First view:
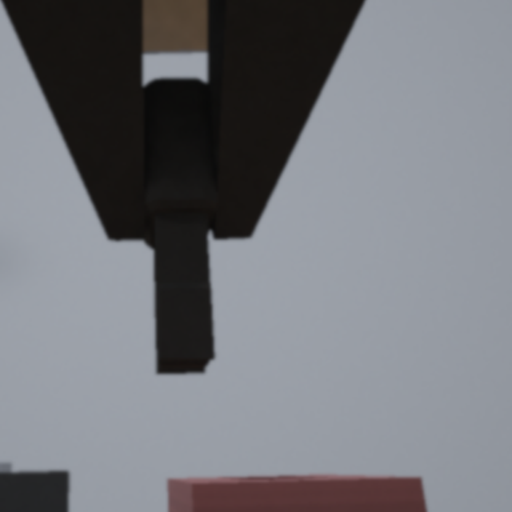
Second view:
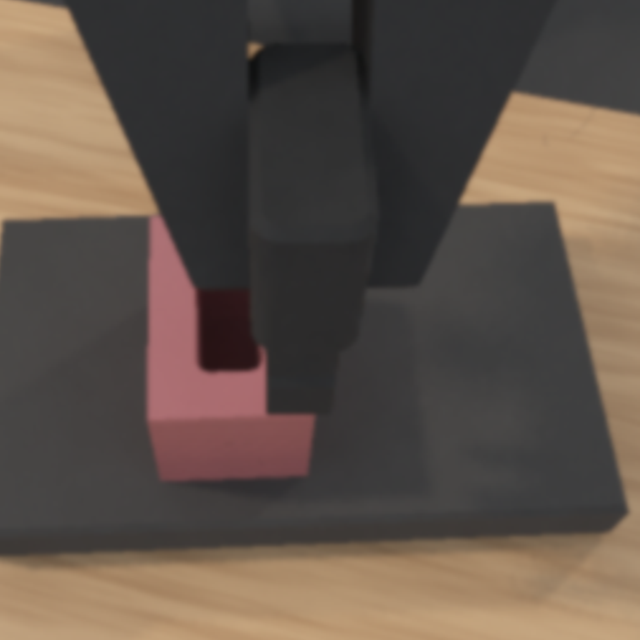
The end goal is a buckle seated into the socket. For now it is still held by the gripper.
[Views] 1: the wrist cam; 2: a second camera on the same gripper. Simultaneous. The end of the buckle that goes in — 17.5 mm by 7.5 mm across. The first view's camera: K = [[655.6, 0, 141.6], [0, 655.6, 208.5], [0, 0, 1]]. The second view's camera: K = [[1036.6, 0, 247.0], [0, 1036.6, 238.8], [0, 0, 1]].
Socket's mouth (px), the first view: (270, 477)
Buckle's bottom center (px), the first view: (183, 366)
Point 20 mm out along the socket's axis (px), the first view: (255, 308)
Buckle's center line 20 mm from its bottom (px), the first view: (178, 235)
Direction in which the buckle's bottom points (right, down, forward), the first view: [0.02, 0.93, -0.37]
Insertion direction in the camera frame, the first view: [0.02, 0.93, -0.37]
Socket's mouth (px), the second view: (227, 309)
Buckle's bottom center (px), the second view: (296, 352)
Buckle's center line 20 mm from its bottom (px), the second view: (302, 265)
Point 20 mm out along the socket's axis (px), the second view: (224, 230)
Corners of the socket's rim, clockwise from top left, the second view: (194, 252), (257, 250), (263, 370), (196, 373)
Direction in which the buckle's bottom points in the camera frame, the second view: [0.01, 0.54, 0.84]
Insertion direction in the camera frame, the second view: [0.00, 0.54, 0.84]
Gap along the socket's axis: 14.9 mm
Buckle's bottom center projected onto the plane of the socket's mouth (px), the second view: (292, 403)
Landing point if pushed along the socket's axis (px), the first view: (188, 478)
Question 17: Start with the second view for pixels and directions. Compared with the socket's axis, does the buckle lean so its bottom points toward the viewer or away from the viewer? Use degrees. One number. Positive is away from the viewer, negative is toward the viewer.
0
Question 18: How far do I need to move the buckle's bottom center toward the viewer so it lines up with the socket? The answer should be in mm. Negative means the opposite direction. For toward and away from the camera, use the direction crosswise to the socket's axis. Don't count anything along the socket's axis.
-13.9
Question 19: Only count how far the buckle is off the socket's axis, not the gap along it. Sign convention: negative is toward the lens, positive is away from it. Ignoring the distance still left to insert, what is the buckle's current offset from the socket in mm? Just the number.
-13.9
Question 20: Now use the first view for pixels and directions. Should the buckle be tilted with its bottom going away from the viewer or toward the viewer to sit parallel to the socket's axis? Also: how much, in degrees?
0 degrees
